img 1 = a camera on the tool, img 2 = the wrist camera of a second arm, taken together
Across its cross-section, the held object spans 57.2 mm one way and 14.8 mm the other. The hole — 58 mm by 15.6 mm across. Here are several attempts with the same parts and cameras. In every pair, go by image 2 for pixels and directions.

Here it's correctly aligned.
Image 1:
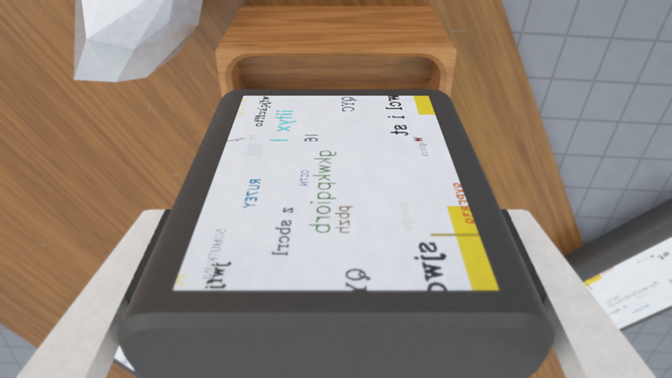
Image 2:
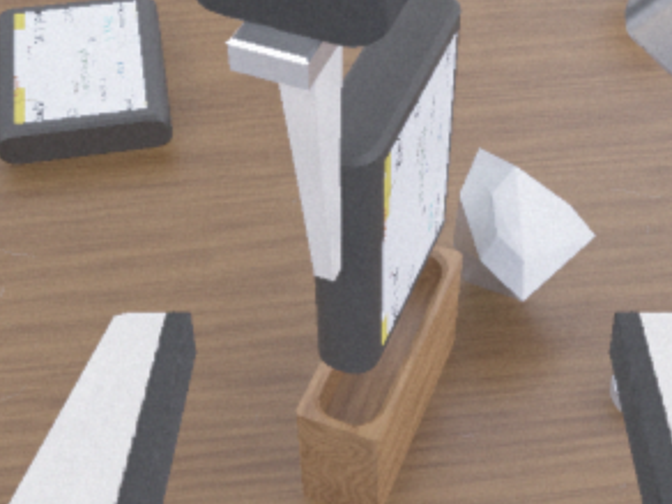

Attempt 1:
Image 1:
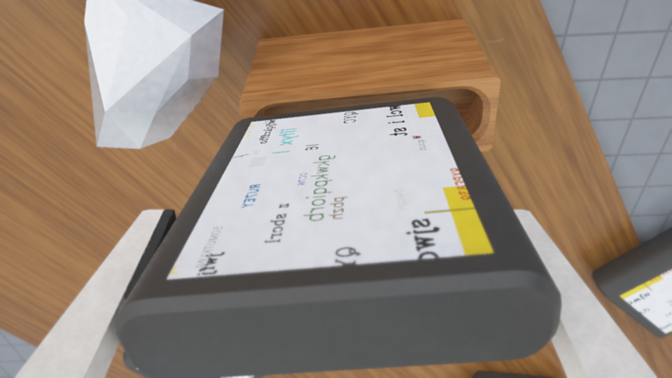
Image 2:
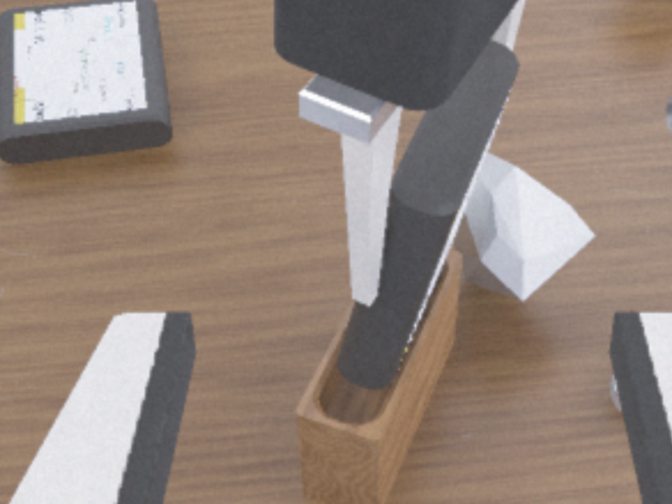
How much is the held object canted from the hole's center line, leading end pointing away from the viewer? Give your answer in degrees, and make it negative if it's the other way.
+2
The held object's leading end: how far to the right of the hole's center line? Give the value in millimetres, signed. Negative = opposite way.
+3
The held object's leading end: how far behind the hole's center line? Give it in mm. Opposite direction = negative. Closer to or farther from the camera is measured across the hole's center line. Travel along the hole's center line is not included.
+6
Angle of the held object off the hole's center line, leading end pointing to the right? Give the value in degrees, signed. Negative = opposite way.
-11
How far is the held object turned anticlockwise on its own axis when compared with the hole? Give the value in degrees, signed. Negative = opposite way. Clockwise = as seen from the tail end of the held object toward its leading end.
+2
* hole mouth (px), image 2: (383, 328)
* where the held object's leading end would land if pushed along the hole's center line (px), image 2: (394, 309)

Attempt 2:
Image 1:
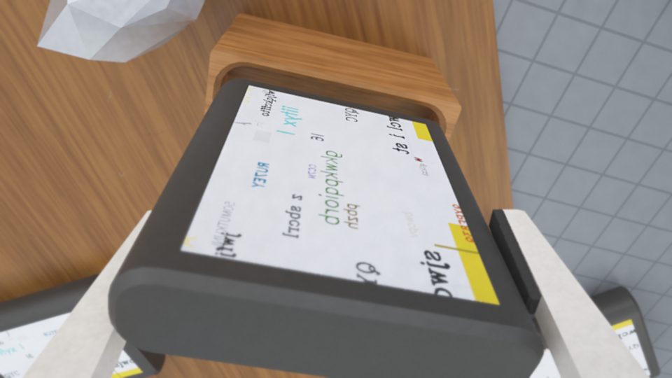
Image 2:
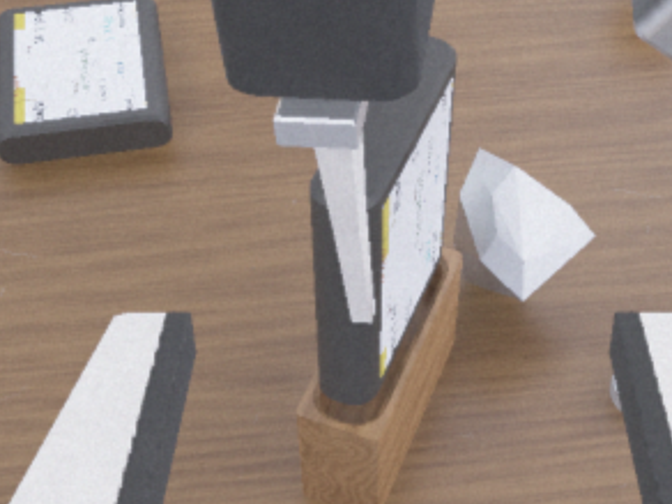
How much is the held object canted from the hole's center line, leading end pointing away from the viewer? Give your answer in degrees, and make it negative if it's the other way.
0
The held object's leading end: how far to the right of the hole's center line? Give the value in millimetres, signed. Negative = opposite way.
0
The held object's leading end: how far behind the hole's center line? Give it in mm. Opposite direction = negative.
0
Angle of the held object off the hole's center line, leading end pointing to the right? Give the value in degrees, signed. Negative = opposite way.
0
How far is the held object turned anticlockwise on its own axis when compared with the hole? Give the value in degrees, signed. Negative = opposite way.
0
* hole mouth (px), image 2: (383, 328)
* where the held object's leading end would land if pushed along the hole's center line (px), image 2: (383, 328)

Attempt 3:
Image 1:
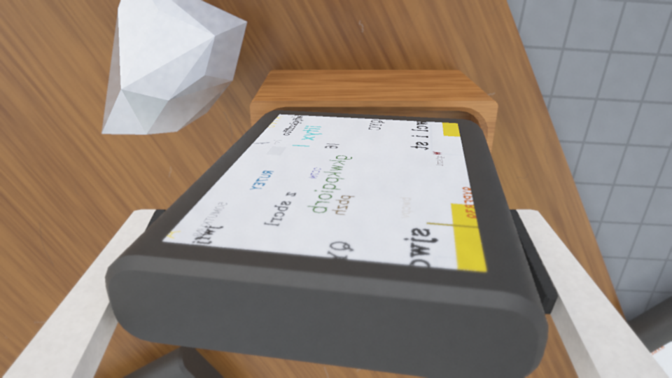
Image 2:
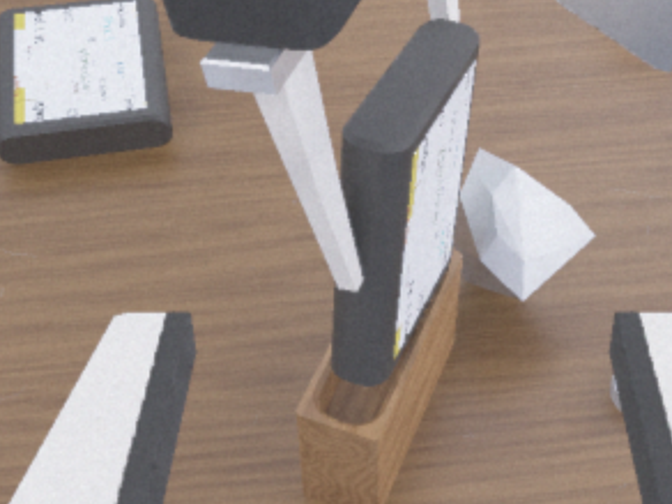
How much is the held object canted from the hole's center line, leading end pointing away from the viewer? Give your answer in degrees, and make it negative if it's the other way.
-9
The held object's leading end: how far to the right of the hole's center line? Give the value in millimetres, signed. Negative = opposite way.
+2
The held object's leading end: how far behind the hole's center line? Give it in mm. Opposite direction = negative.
+1
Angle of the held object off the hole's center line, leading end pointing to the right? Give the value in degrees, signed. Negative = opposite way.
-3
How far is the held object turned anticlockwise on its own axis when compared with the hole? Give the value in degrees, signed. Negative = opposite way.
0
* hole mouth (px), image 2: (383, 328)
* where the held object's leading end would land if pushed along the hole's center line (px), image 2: (393, 325)

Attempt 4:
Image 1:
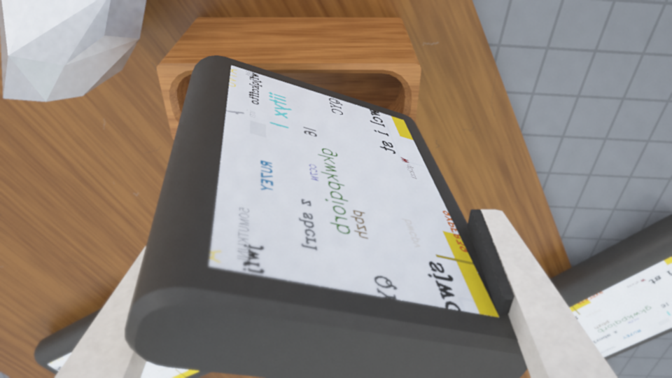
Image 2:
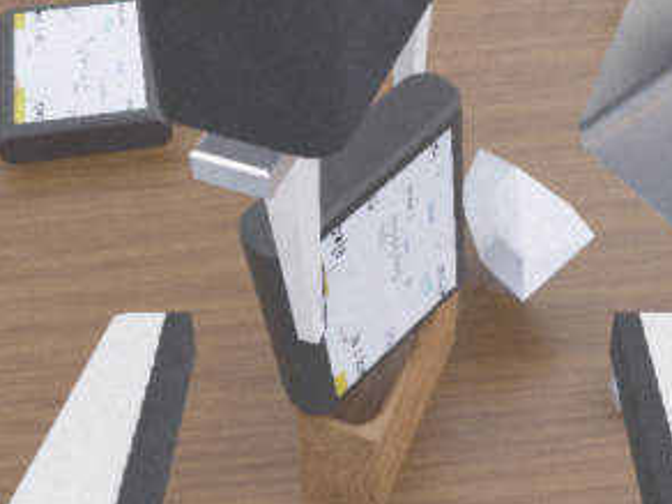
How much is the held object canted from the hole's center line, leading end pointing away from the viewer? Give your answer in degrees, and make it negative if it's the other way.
+6
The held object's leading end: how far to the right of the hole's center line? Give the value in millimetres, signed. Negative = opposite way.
-1
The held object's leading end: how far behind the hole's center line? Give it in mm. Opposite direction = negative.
-5
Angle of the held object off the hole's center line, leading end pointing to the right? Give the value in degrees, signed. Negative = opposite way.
+5
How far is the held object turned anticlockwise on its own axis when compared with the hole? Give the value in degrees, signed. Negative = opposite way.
-22
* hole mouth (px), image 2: (383, 328)
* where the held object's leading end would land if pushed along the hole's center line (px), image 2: (378, 343)

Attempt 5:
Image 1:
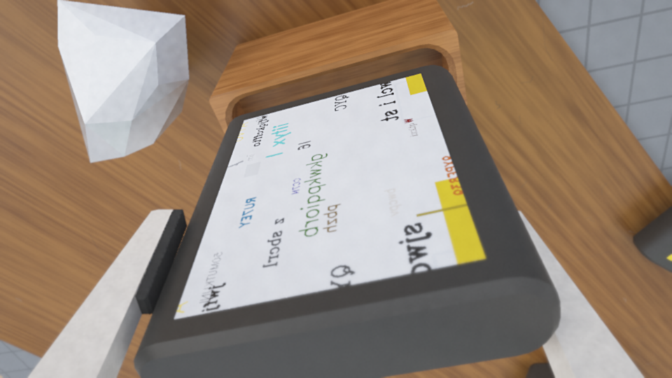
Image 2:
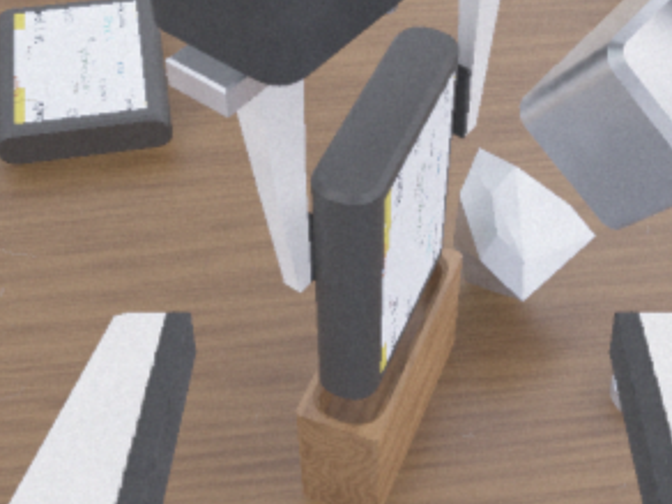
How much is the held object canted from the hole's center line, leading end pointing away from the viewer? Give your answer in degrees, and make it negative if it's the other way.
0
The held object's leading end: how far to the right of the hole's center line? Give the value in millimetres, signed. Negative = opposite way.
0
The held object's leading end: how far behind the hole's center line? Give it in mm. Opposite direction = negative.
0
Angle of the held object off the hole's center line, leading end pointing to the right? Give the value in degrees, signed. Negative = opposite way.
0
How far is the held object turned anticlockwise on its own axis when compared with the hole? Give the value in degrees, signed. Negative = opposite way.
0
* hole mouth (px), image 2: (383, 328)
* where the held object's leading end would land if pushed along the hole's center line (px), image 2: (383, 328)
